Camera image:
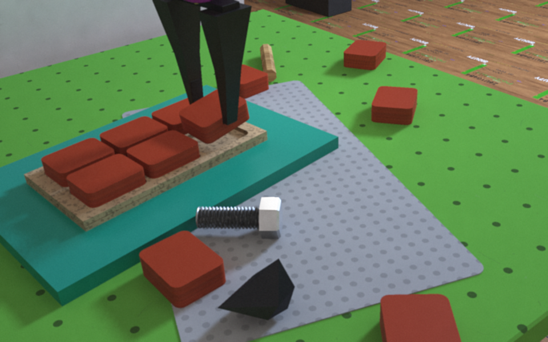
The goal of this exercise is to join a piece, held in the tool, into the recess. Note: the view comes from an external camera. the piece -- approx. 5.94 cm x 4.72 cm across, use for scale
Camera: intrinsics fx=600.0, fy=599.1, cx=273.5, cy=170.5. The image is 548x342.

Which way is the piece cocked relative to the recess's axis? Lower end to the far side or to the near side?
Far side
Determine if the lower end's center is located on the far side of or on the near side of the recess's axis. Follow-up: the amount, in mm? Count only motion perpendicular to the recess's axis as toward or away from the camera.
Can't tell exactly from this view: probably between 10.0 mm to the near side and 0.0 mm. I'd look again from closer, or from another side.
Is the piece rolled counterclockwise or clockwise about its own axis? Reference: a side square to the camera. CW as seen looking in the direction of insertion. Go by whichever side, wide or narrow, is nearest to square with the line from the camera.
Counterclockwise
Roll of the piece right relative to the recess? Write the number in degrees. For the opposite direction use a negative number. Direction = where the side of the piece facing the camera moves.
-1.4
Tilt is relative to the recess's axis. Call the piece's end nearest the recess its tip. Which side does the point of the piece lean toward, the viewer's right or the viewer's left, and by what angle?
The viewer's right, 5.4°
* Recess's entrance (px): (214, 136)
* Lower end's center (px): (216, 123)
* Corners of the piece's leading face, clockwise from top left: (180, 129), (223, 103), (252, 117), (208, 145)
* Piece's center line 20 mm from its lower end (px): (212, 107)
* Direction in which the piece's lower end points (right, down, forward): [0.13, 0.76, 0.63]
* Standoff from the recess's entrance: 15.8 mm
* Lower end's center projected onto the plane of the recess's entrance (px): (218, 136)
